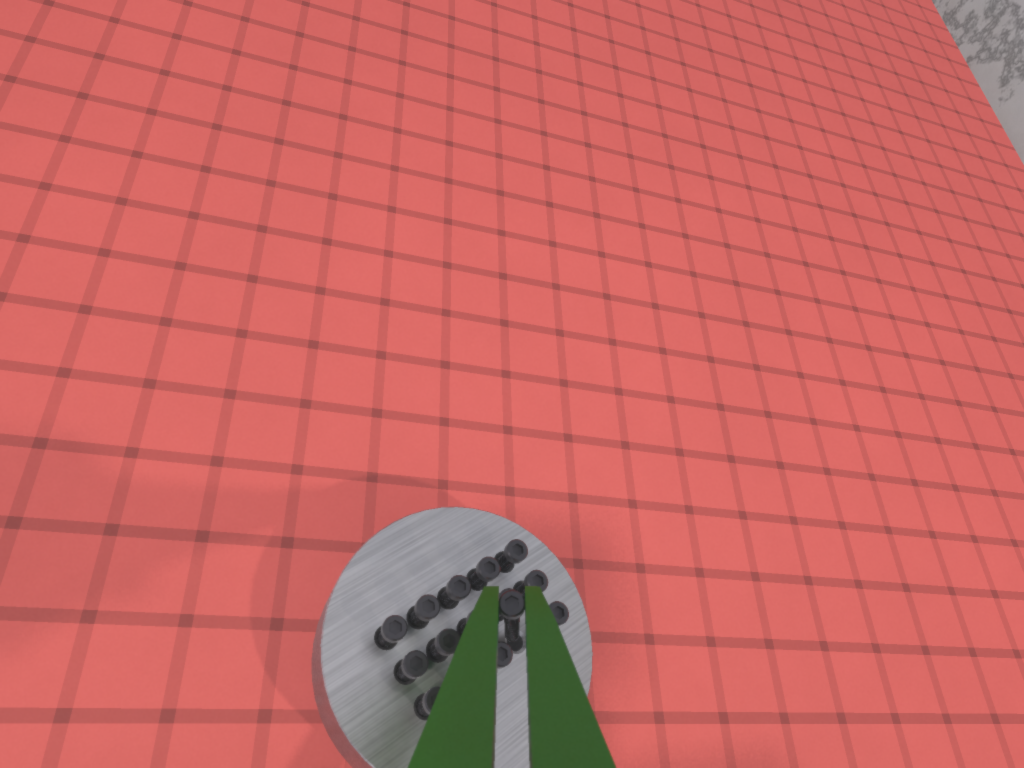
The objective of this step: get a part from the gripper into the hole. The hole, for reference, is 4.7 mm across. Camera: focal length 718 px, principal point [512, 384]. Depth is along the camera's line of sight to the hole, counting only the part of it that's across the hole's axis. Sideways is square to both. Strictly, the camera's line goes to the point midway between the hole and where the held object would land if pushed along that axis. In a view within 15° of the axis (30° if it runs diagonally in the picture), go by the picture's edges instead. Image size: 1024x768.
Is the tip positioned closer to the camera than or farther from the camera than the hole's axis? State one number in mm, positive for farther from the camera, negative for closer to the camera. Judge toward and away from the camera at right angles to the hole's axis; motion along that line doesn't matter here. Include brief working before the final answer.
Tip at [511, 634], hole at [515, 641]
Gap along the axis ≈ 3.4 mm
Pushed straight in, it lands at [507, 637]
Its miss has a component of 4.9 px closer to the camera
Scale that way ≈ 3.46 px/mm
Offset = 4.9 / 3.46 = 1.4 mm
=> -1.4

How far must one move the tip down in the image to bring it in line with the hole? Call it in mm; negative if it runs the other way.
+2.1

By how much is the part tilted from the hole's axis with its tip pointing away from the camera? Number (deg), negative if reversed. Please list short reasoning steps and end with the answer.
Tip at [511, 634]
30 mm back along its center line: [511, 605]
If it were straight, that would be at [554, 607]
The difference has a component of 32.6 px closer to the camera
At about 3.92 px/mm, that's 32.6 / 3.92 = 8.3 mm
Its back end leans asin(8.3 / 30) = 16° that way, so its tip points farther from the camera
=> +16

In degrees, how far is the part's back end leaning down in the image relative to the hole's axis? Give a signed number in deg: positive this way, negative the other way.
-10

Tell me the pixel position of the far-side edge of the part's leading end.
[517, 630]

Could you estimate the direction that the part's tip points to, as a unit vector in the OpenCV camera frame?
[0.00, 0.52, 0.85]

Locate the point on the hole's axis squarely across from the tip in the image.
[520, 639]
